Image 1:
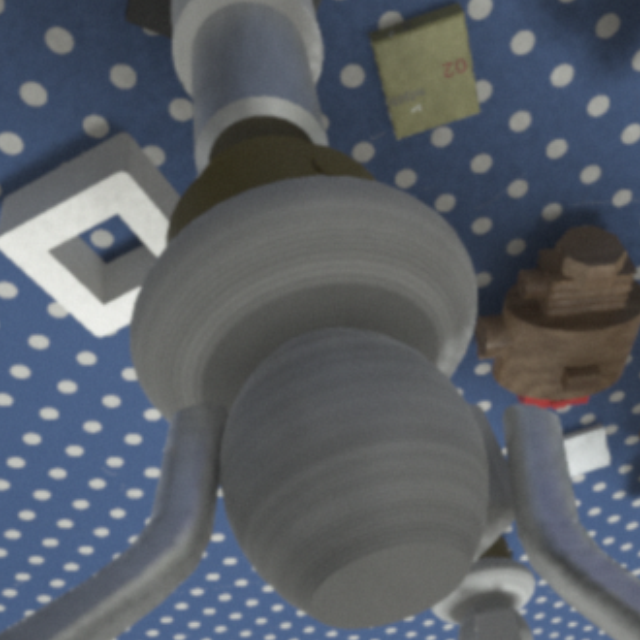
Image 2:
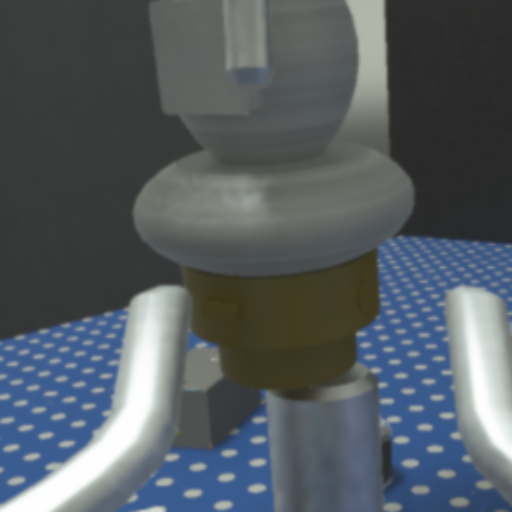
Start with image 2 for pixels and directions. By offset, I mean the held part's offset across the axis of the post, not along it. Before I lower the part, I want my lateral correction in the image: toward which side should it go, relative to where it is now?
The right.
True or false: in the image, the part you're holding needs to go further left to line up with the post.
False
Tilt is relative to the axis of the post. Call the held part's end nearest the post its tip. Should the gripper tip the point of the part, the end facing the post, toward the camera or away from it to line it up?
Toward the camera
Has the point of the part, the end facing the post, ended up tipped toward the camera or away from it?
Away from it
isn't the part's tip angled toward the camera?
no
